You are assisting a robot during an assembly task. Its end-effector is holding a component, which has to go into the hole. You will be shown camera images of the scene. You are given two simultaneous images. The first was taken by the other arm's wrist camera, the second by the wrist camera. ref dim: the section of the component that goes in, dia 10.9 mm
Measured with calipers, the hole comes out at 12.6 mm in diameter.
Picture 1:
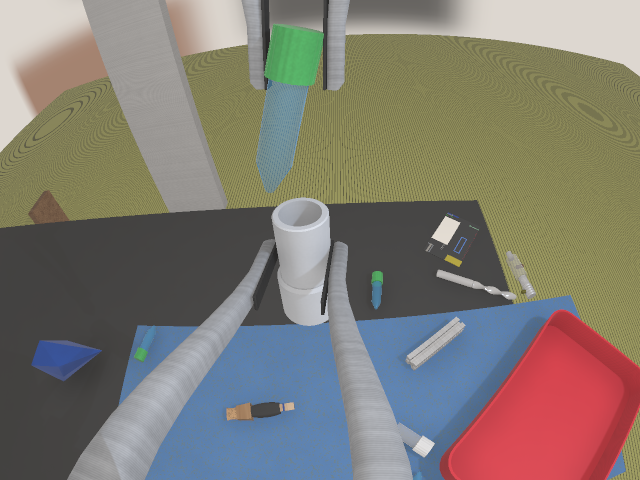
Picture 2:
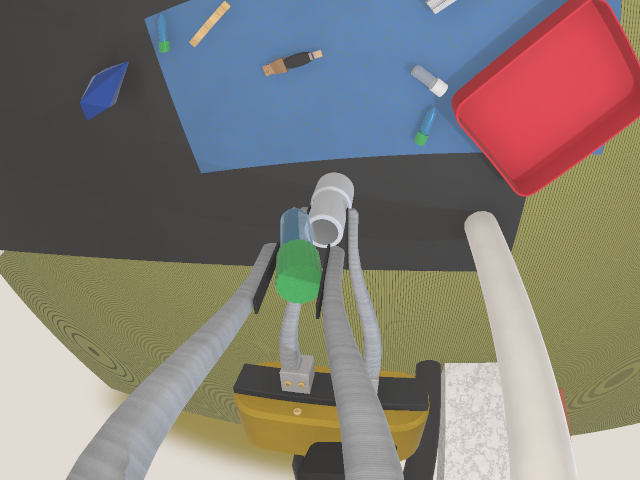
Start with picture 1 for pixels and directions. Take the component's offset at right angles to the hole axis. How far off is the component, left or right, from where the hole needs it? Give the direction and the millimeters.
8 mm left
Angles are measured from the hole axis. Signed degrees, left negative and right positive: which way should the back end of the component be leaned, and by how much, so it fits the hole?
-15°
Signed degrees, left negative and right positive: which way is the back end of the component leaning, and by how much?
+15°
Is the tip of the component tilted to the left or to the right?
The tip is tilted to the left.
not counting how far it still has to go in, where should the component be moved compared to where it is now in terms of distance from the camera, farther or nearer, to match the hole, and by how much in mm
nearer, 13 mm
